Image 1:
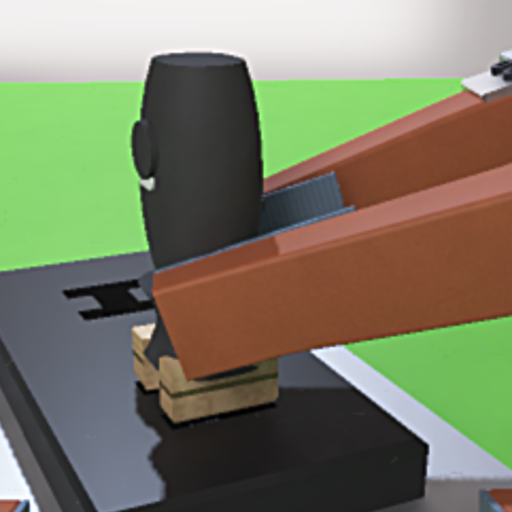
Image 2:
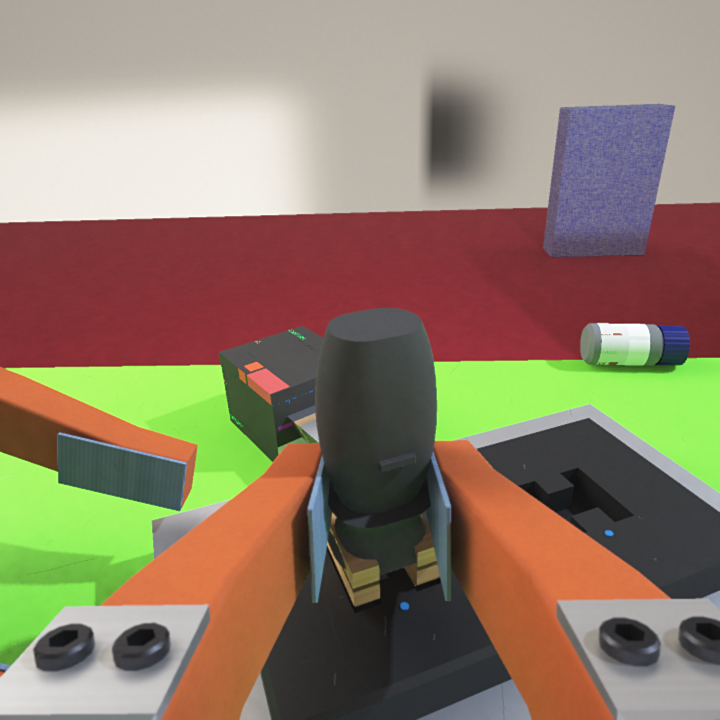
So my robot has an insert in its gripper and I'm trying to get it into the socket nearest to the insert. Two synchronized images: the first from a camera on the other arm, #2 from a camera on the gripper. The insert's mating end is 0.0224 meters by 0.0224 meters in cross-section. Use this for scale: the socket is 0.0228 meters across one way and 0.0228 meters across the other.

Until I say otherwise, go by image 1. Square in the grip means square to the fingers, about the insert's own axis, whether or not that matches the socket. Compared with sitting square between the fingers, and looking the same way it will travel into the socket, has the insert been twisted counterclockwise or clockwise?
counterclockwise
